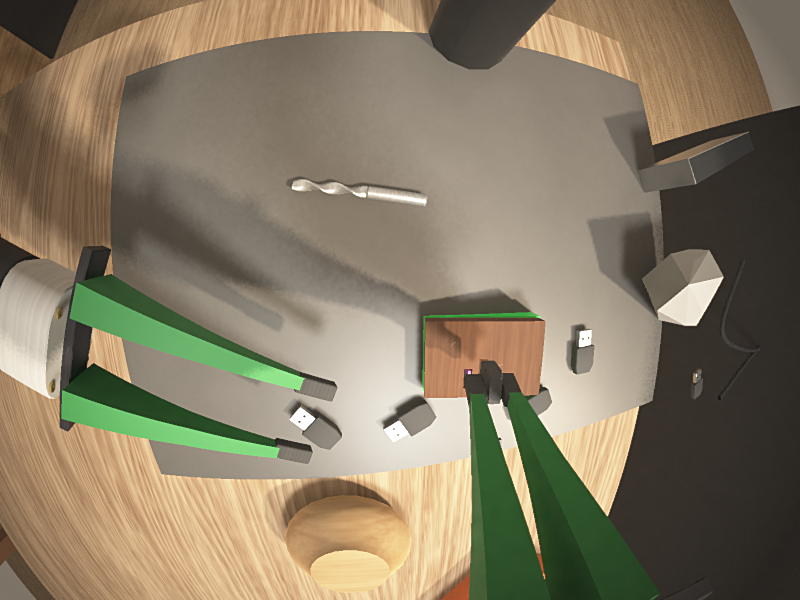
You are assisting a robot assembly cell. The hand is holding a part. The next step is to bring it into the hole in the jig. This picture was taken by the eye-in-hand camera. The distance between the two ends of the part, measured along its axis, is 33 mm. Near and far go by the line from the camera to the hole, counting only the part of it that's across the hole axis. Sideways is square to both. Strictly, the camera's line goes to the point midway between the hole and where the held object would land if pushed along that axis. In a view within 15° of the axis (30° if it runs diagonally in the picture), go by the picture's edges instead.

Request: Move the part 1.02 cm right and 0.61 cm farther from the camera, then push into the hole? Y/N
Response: No. That move goes the wrong way. Shift the part 1.02 cm left and 0.61 cm farther from the camera. Then push it straight in.
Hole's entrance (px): (467, 378)
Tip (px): (482, 369)
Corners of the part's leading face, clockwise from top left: (479, 358), (487, 358), (486, 379), (478, 379)
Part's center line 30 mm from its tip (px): (494, 389)
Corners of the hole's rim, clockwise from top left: (464, 369), (472, 369), (471, 388), (463, 388)
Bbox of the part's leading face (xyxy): [478, 358, 487, 379]
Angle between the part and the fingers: 14 degrees
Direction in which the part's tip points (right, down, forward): [0.06, -0.12, 0.99]
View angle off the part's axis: 22 degrees
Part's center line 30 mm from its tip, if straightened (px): (494, 389)
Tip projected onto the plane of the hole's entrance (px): (479, 362)
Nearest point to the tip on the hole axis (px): (470, 386)
